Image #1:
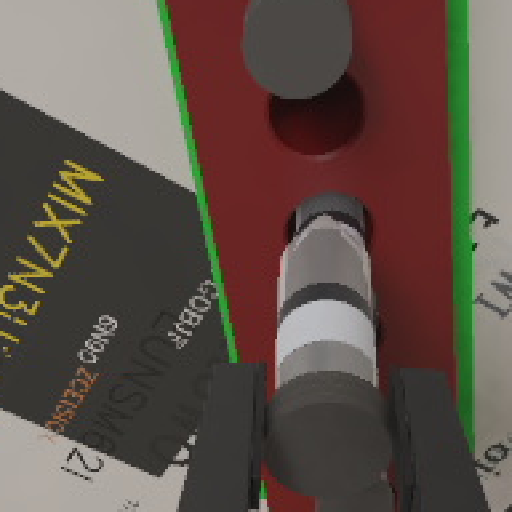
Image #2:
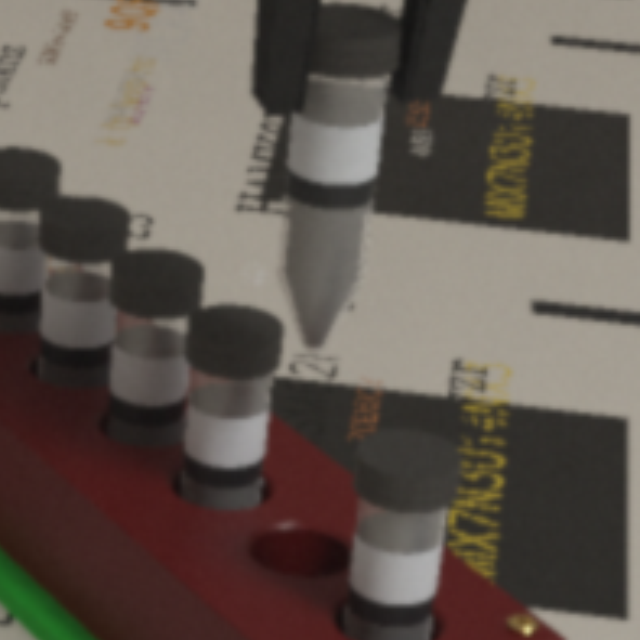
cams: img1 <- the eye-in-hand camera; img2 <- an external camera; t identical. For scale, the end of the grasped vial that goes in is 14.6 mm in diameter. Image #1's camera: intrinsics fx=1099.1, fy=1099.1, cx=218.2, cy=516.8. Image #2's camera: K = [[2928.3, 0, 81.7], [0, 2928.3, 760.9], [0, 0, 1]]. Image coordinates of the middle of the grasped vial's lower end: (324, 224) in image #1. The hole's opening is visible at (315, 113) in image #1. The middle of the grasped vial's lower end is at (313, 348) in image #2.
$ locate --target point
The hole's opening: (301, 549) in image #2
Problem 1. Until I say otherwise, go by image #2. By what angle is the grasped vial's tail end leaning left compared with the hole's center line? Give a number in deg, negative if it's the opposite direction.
0
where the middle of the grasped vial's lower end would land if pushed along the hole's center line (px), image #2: (291, 547)
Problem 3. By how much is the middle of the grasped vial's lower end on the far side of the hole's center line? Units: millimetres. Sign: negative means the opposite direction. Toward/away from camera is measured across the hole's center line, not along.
0.2
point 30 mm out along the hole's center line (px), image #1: (315, 192)
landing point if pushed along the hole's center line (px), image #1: (322, 118)
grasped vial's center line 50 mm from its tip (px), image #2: (342, 65)
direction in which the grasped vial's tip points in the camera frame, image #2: [-0.05, 0.83, 0.55]
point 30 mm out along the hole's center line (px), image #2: (318, 397)
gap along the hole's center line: 39.1 mm
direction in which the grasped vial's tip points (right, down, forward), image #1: [0.06, -0.72, 0.69]
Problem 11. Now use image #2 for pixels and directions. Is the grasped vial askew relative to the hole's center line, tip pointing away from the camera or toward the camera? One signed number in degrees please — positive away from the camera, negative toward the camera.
0
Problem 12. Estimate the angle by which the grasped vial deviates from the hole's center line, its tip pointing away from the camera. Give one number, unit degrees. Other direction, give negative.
0
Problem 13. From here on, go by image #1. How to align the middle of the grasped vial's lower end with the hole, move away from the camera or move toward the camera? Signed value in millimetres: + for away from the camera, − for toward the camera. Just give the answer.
-1.0
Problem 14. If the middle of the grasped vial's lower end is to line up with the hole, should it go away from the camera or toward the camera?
toward
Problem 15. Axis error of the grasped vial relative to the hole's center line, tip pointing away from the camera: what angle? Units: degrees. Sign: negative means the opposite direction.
0
